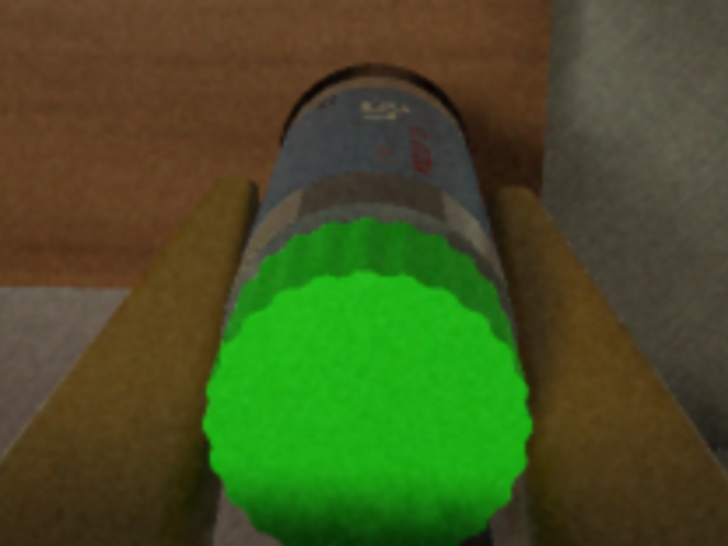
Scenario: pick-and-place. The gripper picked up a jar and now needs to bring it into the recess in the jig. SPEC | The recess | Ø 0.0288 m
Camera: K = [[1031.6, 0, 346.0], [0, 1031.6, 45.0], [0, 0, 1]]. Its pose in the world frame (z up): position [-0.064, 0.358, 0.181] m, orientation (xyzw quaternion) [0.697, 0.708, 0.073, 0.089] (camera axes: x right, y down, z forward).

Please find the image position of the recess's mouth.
[374, 155]

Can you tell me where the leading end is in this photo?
[374, 165]

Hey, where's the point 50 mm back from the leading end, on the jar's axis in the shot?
[370, 311]

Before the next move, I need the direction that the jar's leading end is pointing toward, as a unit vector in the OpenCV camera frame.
[0.04, -0.18, 0.98]

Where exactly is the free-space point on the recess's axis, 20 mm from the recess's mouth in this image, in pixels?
[374, 206]

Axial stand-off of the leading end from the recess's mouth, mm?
3.4 mm

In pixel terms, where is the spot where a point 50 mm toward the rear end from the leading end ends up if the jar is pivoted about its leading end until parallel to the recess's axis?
[375, 335]

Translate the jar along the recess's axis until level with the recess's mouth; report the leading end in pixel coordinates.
[374, 157]

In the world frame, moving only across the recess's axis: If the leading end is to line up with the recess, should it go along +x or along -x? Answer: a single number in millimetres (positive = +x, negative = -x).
-0.3

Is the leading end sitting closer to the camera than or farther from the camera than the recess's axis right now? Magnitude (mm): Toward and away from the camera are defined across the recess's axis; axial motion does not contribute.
farther, 0.3 mm

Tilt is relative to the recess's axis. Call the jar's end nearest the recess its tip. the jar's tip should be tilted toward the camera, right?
yes

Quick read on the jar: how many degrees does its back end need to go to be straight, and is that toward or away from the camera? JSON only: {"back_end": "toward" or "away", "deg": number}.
{"back_end": "away", "deg": 3}

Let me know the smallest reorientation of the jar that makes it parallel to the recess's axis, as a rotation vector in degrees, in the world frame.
[-1, 3, 0]

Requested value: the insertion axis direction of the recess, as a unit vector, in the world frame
[0.00, 0.00, -1.00]

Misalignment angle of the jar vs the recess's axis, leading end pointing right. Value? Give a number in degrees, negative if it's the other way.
1

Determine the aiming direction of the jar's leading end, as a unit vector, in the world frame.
[0.05, 0.01, -1.00]
